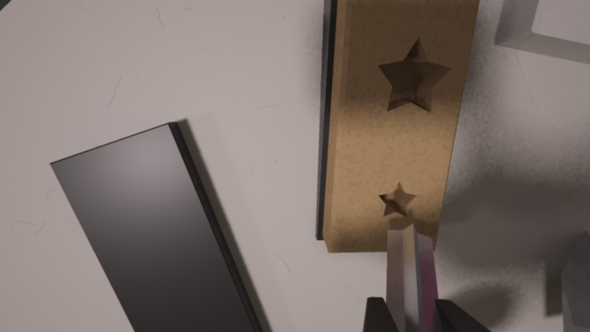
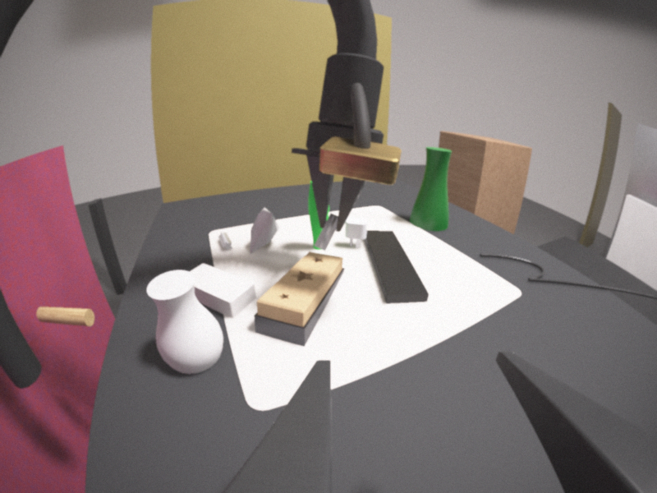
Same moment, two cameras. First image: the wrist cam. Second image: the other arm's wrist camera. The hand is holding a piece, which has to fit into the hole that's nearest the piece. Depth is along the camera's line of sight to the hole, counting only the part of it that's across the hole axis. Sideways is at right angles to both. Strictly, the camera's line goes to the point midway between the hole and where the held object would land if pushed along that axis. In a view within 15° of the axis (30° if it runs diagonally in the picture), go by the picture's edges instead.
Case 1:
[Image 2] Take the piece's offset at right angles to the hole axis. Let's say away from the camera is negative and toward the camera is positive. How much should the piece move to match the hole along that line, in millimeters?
+9.5 mm

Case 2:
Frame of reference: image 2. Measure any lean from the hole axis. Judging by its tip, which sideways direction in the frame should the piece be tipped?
Right

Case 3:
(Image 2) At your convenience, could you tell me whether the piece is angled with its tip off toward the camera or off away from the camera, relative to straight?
Toward

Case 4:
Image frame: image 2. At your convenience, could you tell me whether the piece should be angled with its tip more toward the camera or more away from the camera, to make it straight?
Away

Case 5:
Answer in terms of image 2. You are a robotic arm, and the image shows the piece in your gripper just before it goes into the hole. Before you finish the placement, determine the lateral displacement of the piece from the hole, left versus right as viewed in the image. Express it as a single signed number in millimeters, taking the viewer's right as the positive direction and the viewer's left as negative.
+2.4 mm
